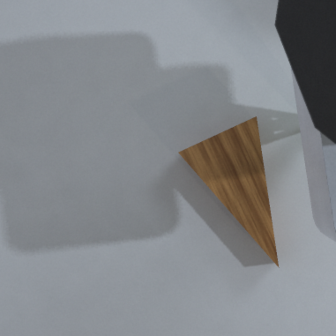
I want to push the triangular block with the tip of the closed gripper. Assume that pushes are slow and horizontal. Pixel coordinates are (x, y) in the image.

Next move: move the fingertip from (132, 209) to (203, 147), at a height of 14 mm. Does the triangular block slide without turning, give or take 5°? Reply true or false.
false
